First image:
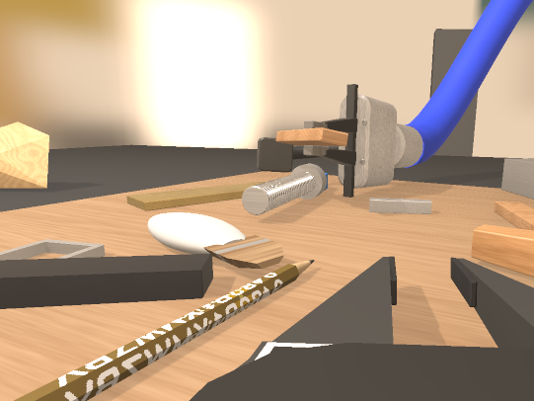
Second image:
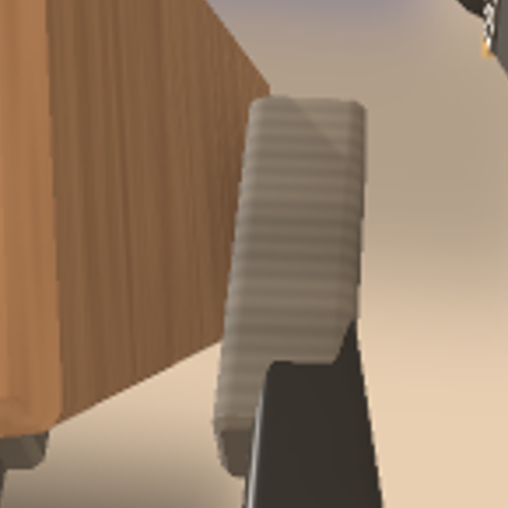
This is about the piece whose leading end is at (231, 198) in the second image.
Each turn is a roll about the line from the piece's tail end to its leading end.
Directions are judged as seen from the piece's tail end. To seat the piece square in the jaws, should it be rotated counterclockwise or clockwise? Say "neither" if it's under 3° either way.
clockwise
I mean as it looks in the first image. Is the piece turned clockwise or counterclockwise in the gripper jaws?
clockwise
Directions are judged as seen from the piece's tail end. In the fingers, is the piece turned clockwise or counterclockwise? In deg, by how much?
7.3° counterclockwise
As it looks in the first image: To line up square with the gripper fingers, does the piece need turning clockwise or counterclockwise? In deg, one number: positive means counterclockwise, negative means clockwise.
7.3
